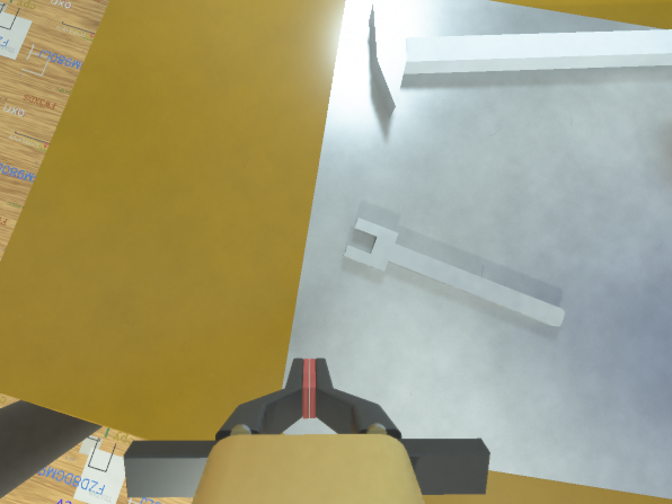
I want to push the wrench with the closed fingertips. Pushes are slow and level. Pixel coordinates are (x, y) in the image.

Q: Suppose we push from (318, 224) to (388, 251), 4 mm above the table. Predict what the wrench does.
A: It slides along with almost no turn.
